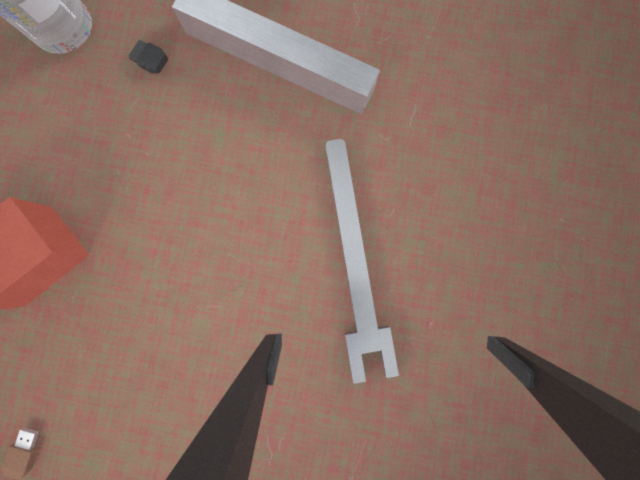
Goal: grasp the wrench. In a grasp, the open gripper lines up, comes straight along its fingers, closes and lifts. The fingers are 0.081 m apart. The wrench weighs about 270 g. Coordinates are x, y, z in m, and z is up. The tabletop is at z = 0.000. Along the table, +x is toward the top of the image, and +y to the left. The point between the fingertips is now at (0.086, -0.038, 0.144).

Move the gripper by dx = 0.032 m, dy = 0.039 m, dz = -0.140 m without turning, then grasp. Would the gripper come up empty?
Yes.

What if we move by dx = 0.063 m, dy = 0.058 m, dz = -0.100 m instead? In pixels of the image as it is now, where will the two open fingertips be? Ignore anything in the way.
(215, 220) and (330, 222)

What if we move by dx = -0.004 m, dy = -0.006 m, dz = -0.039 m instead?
(301, 331) and (459, 333)
